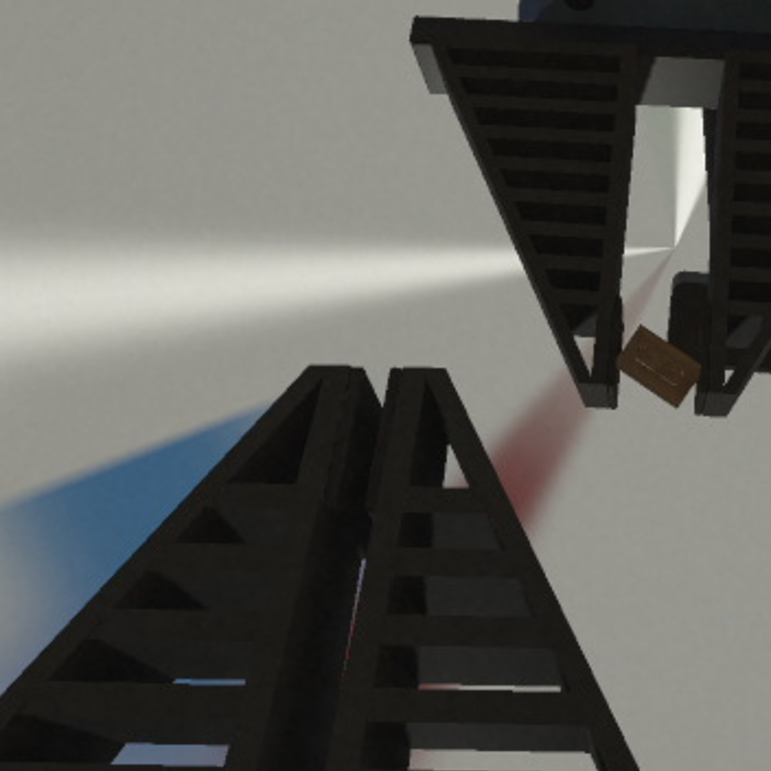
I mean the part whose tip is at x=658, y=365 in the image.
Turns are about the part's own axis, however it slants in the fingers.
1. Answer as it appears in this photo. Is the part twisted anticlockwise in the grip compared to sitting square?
No
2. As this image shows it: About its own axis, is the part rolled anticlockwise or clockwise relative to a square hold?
Clockwise
